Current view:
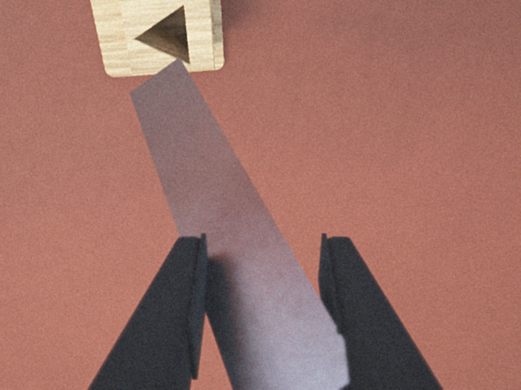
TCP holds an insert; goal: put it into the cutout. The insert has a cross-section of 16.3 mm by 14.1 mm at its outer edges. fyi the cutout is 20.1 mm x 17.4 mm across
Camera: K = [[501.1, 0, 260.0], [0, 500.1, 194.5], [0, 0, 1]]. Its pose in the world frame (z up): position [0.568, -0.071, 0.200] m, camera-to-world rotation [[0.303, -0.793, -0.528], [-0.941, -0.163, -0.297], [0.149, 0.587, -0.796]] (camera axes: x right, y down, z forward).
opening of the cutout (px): (169, 36)
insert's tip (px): (164, 87)
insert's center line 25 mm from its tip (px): (187, 135)
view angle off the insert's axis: 28°
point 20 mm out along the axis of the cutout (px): (170, 59)
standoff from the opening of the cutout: 40 mm
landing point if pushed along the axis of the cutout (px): (165, 37)
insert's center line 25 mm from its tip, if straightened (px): (164, 133)
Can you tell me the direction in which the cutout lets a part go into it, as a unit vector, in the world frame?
[0.00, 0.00, -1.00]
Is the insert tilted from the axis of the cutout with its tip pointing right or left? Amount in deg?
12° left
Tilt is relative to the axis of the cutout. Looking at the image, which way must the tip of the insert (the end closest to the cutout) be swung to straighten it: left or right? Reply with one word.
right
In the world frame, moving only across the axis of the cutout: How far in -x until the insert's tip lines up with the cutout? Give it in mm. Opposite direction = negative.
-1
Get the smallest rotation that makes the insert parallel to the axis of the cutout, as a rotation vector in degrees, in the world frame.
[-12, -1, 0]
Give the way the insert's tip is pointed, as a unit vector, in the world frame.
[-0.02, 0.21, -0.98]
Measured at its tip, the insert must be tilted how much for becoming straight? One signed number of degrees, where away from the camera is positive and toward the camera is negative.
+2°
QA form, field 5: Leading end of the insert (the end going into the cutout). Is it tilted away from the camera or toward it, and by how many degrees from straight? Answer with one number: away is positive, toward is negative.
-2°
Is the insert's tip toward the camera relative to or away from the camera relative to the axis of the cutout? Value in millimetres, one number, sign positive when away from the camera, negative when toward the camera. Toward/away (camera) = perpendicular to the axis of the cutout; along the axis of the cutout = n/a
0
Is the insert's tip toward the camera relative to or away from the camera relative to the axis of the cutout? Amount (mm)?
0 mm
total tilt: 12°
